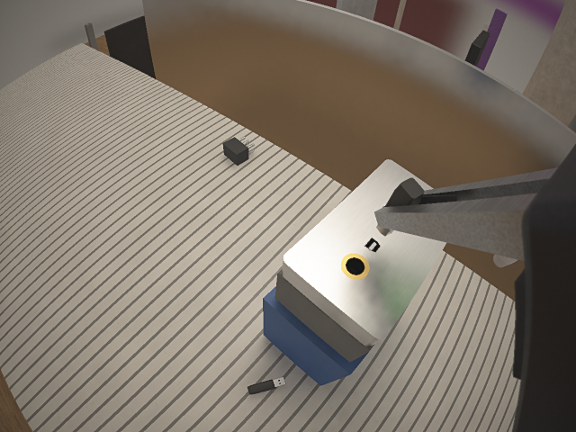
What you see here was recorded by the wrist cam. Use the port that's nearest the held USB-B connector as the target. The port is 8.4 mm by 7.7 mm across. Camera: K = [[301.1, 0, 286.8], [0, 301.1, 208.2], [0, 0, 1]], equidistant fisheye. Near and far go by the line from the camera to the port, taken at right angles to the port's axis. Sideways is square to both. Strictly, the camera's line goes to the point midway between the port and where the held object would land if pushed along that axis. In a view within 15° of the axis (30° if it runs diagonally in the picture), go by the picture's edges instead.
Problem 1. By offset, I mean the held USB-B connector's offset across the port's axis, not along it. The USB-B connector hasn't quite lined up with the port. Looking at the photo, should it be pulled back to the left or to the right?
It should be pulled back to the left.
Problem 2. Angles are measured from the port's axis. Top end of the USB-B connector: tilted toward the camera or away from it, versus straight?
Toward
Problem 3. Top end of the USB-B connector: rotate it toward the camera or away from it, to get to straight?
Away
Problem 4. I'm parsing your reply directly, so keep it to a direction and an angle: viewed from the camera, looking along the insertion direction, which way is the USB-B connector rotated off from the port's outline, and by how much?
clockwise 17°
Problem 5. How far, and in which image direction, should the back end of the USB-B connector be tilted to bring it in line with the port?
3° to the left
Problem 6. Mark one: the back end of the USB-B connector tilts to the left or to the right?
right
